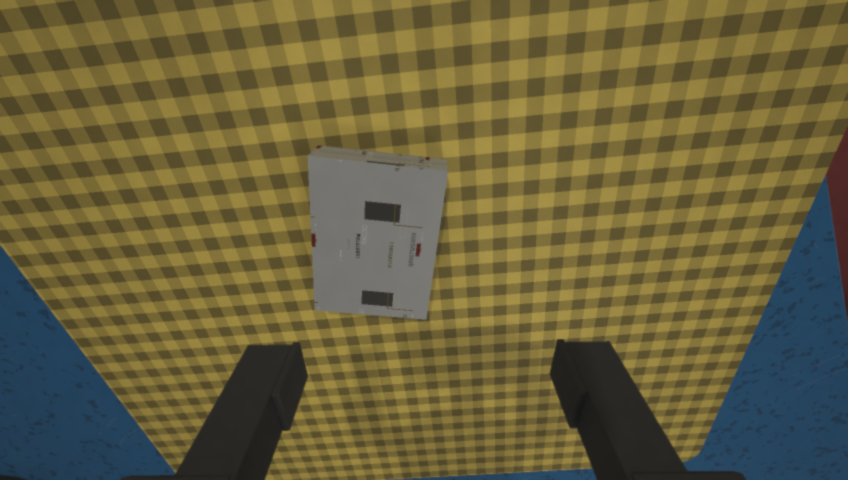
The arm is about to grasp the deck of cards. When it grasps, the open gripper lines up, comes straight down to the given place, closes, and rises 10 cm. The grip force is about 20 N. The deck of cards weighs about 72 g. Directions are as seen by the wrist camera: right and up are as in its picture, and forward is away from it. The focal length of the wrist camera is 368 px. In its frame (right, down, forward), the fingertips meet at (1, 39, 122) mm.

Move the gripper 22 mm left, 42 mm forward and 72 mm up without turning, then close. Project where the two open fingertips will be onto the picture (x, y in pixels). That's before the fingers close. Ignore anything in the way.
(285, 168) and (469, 165)

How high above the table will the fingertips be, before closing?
14 mm

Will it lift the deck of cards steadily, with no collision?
Yes.

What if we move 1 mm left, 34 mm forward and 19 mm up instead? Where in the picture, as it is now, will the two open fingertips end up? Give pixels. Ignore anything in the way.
(327, 289) and (521, 286)

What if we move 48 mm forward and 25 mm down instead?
(338, 380) and (516, 378)

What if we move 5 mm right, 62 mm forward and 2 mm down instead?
(354, 323) and (518, 321)

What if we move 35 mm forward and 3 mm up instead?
(331, 324) and (523, 322)

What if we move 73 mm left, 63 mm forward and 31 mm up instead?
(199, 256) and (362, 254)

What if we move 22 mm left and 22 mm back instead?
(197, 384) and (499, 381)

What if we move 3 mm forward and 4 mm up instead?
(306, 343) and (548, 340)
